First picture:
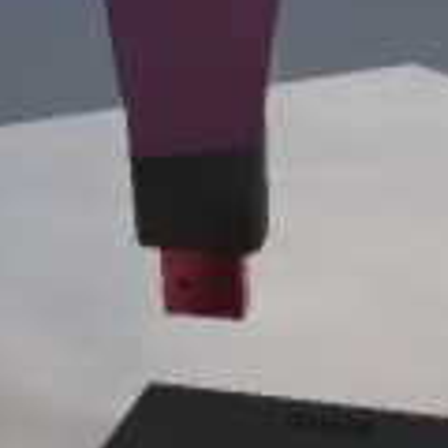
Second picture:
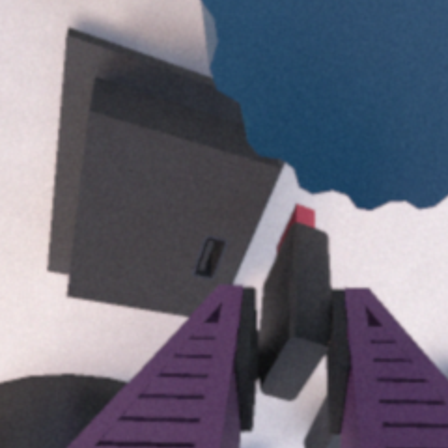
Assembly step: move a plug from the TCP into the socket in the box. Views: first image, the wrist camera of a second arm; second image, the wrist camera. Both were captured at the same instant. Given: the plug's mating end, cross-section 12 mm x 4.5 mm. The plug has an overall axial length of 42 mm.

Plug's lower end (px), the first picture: (207, 310)
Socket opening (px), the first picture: (328, 425)
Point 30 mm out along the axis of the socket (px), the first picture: (338, 220)
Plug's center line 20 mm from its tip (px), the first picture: (200, 189)
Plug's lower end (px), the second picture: (295, 228)
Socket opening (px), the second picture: (209, 258)
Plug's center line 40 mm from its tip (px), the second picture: (292, 361)
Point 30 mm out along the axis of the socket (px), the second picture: (217, 349)
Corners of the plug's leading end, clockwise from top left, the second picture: (296, 202), (315, 209), (294, 253), (275, 246)
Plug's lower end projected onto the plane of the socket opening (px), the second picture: (288, 201)
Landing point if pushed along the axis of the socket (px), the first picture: (206, 373)

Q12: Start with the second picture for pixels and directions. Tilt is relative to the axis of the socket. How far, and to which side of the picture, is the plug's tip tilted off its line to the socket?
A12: 9° to the right

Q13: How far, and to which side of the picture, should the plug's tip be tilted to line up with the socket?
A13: 9° to the left

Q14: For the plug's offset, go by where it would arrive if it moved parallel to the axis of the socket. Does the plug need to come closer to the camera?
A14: No.

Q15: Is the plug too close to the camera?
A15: Yes.

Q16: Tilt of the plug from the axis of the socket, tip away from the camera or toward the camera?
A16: Away

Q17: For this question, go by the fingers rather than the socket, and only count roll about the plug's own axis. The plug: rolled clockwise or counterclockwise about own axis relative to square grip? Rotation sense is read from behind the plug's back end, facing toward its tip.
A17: Clockwise
